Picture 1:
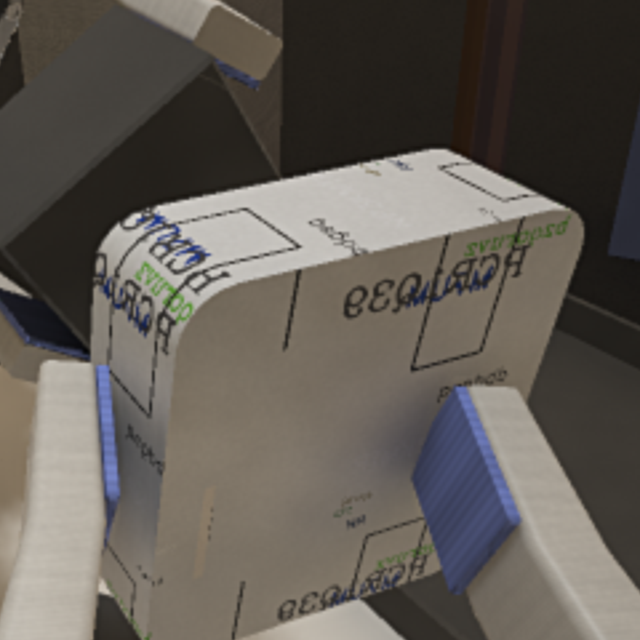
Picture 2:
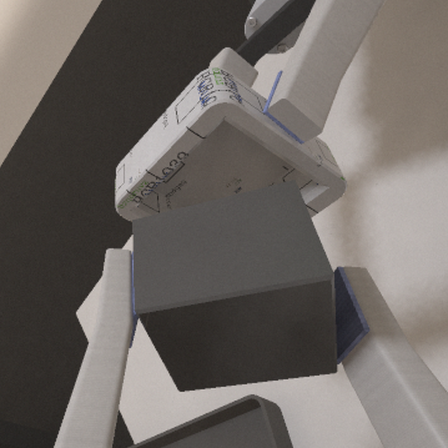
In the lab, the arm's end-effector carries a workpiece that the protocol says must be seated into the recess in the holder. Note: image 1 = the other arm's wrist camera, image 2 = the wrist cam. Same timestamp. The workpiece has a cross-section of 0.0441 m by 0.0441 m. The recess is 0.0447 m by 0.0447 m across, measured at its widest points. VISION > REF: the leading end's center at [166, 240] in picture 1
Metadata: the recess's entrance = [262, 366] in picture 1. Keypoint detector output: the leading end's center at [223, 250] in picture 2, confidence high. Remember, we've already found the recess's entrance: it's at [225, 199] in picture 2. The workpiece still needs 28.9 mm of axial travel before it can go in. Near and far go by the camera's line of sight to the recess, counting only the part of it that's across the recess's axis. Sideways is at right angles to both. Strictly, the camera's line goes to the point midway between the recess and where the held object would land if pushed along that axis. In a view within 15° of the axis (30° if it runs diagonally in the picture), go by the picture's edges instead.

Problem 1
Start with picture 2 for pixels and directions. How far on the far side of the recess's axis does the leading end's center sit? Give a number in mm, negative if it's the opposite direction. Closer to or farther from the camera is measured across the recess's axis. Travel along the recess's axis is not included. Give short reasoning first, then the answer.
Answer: Picture 2: leading end at [223, 250], recess at [225, 199]
Picture 1: leading end at [166, 240], recess at [262, 366]
Let g be the gap along the axis, d the offset away from picture 2's camera, and s the offset to the right in picture 2
s ≈ -4.1 mm
In picture 2 it looks 15.0 mm out along the axis: 0.68 g + 0.74 d + 0.01 s = 15.0
In picture 1 it looks 25.8 mm out along the axis: 0.77 g - 0.64 d + 0.07 s = 25.8
Solving: g = 28.8 mm, d = -6.1 mm
Answer: -6.1
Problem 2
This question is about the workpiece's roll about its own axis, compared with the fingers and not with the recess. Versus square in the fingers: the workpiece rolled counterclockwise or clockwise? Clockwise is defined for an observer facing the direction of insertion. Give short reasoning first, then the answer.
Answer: Across its leading end, its midline runs from [155, 264] to [297, 234]
Square in the fingers, that would run from [154, 245] to [292, 255]
So it's rolled about 25° counterclockwise
Answer: Counterclockwise
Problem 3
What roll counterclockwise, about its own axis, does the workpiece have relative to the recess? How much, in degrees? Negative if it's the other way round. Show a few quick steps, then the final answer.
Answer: Across its leading end, its midline runs from [155, 264] to [297, 234]
Matched to the recess, that would run from [176, 285] to [279, 208]
So it's rolled about 35° clockwise
Answer: -35
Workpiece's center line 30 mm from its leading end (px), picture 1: [88, 173]
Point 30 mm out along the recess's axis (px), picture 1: [162, 274]
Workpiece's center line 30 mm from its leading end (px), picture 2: [240, 334]
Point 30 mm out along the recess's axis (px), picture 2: [240, 263]
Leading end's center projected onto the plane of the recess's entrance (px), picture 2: [210, 189]
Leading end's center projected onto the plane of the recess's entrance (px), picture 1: [267, 325]
